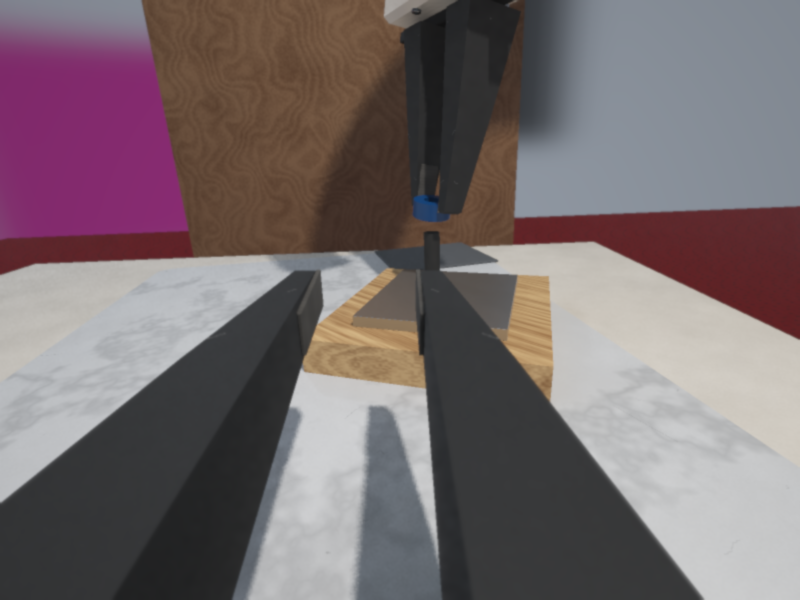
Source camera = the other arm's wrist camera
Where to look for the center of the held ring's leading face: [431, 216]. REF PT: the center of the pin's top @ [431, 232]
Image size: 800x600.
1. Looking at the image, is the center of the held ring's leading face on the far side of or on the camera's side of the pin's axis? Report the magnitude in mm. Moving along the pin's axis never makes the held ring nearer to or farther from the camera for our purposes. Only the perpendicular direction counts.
Can't tell exactly from this view: somewhere between 2.0 mm to the camera's side and 11.0 mm to the far side. I'd look again from closer, or from another side.

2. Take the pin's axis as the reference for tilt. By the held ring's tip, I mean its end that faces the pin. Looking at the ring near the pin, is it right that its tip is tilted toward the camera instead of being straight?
No

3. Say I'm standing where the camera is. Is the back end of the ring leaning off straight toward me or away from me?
Toward

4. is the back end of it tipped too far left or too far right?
right

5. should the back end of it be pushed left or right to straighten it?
left

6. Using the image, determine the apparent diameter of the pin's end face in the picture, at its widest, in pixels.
16 px

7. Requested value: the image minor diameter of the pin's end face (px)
3 px

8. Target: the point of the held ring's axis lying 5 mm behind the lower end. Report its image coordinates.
[432, 207]

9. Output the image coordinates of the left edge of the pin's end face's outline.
[423, 232]

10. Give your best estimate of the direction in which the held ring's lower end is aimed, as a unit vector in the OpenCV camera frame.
[-0.05, 0.88, 0.47]

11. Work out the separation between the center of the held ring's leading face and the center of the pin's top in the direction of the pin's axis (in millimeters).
8.8 mm

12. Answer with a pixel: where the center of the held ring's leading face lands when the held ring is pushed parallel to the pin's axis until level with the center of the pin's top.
[431, 232]
